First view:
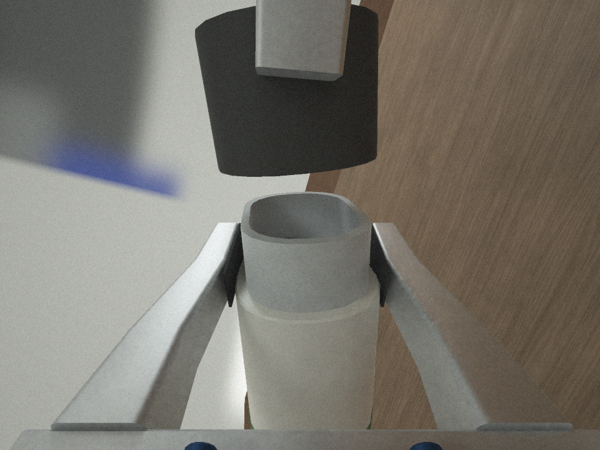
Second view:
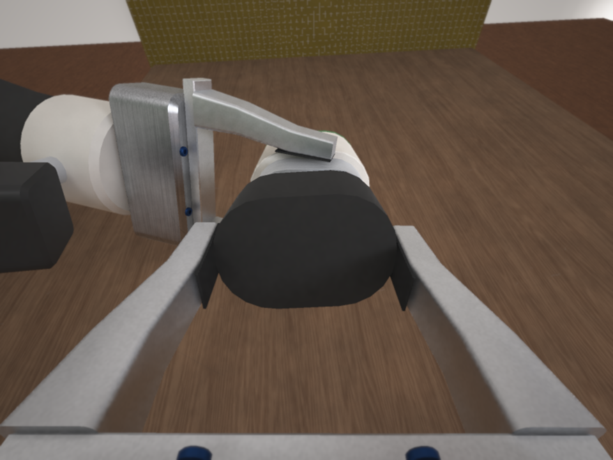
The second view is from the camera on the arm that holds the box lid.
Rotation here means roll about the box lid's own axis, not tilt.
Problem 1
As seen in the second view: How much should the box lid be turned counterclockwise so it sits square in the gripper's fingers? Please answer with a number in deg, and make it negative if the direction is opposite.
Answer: -4.8
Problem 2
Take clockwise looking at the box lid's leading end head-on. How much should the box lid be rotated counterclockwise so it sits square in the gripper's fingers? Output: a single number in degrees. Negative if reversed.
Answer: 4.8
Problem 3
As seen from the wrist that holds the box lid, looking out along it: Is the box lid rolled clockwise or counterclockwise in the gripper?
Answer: Counterclockwise
